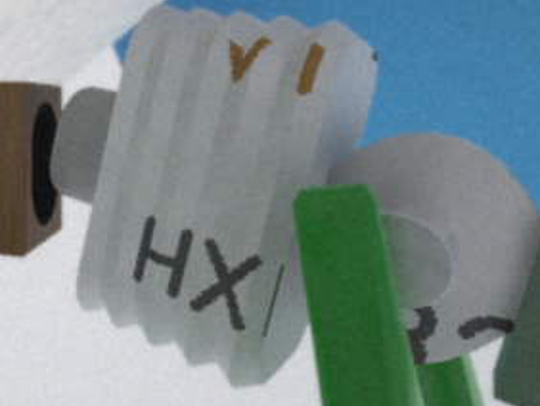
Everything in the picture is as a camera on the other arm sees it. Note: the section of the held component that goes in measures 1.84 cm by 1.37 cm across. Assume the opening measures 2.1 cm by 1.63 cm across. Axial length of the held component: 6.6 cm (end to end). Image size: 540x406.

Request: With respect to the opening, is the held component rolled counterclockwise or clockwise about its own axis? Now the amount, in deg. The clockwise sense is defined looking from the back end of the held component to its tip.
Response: 0 deg
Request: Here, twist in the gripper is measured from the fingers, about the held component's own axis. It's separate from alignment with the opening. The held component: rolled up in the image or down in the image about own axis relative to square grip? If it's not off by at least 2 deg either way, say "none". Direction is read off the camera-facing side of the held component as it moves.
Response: Up
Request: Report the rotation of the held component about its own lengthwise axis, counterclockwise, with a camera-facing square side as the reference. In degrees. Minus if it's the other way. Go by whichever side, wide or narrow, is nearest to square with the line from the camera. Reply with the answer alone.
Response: 9
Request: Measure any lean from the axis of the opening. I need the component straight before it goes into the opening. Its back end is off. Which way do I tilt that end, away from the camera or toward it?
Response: Away from the camera.
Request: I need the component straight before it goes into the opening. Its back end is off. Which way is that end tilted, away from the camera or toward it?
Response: Toward the camera.
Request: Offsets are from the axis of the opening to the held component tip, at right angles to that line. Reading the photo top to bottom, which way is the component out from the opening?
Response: Toward the top
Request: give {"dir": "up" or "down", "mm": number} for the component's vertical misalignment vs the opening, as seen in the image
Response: {"dir": "up", "mm": 4.0}
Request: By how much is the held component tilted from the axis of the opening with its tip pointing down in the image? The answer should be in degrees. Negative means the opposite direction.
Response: -14
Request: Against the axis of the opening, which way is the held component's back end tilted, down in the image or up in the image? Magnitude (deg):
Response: Down, 14 deg
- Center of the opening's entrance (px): [46, 163]
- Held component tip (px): [76, 140]
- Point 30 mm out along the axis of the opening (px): [246, 172]
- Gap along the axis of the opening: 5.3 mm
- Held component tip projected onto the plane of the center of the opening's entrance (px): [44, 139]
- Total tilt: 22 deg
